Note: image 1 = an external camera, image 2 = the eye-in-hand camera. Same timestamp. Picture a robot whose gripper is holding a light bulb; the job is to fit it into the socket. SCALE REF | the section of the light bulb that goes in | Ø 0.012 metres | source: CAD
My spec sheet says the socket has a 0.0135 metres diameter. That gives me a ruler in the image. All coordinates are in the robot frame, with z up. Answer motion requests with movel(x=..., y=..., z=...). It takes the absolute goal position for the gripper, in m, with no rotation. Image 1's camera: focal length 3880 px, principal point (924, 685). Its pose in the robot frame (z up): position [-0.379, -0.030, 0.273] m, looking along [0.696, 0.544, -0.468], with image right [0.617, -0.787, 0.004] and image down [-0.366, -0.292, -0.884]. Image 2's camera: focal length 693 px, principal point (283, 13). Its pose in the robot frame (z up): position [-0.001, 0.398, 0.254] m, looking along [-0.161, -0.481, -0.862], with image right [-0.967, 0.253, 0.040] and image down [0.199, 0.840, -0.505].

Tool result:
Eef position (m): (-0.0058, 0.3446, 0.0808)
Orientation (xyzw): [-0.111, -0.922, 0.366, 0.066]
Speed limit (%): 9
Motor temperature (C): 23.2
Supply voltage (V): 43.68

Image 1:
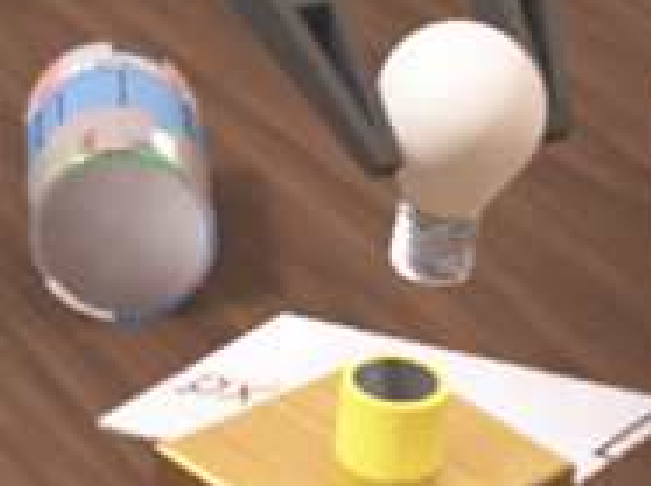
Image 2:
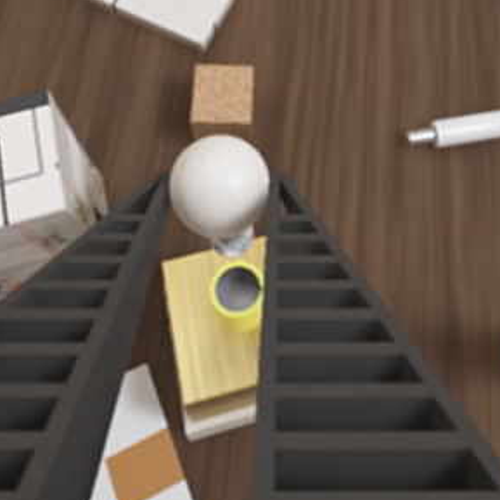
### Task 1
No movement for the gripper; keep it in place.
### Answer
movel(x=-0.0058, y=0.3446, z=0.0808)

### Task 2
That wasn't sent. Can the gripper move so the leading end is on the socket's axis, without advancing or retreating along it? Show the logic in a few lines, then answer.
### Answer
Now at (-0.0058, 0.3446, 0.0808)
Move by (0.0010, 0.0052, 0.0011)
x: -0.0058 + 0.0010 = -0.0048
y: 0.3446 + 0.0052 = 0.3498
z: 0.0808 + 0.0011 = 0.0819
=> movel(x=-0.0048, y=0.3498, z=0.0819)
